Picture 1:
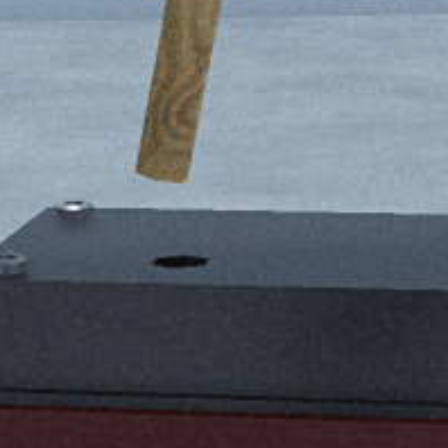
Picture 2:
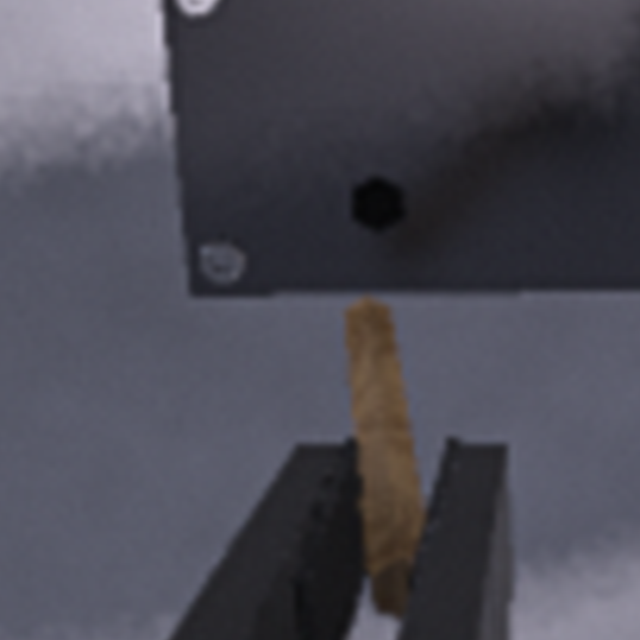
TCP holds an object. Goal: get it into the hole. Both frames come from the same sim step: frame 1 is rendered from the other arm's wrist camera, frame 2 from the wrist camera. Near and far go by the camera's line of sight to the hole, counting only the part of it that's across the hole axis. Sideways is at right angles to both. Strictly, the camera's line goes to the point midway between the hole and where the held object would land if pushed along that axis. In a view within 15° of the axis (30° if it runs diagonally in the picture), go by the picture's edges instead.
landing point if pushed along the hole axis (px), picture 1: [164, 280]
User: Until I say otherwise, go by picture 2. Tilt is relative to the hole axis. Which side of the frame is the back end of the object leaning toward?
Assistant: Right
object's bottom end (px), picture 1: [161, 175]
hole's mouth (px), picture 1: [179, 261]
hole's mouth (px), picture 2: [378, 205]
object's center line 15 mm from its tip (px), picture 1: [183, 58]
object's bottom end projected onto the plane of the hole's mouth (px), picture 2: [384, 284]
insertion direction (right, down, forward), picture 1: [0.01, 0.95, 0.30]
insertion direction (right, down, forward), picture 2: [0.00, -0.46, 0.89]
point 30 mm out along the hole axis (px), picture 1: [173, 34]
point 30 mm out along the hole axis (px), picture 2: [337, 286]
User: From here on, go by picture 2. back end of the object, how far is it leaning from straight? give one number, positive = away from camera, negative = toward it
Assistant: -7°
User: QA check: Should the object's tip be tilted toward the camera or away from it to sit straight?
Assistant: The tip should be tilted 7° toward the camera.
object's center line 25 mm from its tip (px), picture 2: [377, 396]
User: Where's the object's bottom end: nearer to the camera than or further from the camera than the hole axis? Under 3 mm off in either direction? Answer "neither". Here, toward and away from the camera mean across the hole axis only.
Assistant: further
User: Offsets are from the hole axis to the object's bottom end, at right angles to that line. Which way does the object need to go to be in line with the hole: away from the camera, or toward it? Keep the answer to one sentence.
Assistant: It needs to go toward the camera.
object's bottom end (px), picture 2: [368, 322]
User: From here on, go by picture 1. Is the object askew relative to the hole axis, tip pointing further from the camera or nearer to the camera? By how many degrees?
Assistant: 1 degree further
